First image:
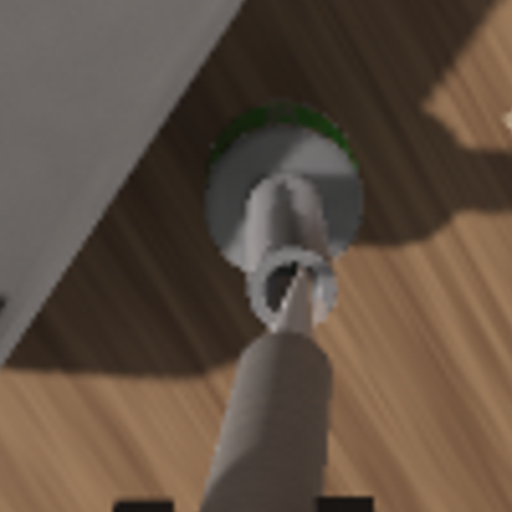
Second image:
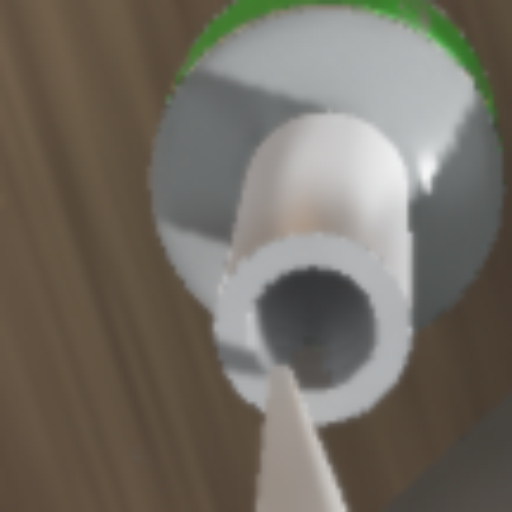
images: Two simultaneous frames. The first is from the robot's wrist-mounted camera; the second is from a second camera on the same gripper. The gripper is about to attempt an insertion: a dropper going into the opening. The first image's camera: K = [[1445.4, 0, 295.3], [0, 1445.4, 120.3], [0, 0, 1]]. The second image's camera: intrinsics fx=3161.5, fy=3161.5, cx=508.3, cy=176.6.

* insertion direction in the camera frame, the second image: [-0.04, -0.20, 0.98]
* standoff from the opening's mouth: 1.4 mm
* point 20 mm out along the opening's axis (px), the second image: (305, 402)
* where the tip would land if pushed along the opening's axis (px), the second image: (280, 370)
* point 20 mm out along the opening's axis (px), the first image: (297, 333)

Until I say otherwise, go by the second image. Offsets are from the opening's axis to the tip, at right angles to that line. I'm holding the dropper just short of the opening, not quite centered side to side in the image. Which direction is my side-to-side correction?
Rightward.

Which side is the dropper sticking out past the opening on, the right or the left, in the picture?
left
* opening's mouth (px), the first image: (292, 290)
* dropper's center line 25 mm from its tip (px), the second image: (297, 494)

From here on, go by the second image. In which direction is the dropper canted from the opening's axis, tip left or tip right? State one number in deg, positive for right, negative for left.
-4

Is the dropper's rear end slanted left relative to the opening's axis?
no
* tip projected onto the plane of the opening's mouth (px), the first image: (302, 269)

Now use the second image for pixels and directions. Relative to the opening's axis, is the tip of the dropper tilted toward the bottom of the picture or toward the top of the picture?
up

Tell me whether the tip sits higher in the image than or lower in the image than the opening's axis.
lower

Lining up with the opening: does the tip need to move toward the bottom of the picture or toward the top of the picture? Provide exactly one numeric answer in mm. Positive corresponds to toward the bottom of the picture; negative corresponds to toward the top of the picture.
-3.1
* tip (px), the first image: (303, 271)
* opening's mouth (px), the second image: (313, 329)
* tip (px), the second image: (280, 375)
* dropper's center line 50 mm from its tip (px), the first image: (284, 379)

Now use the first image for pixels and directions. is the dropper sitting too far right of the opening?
yes

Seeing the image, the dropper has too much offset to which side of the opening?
The right
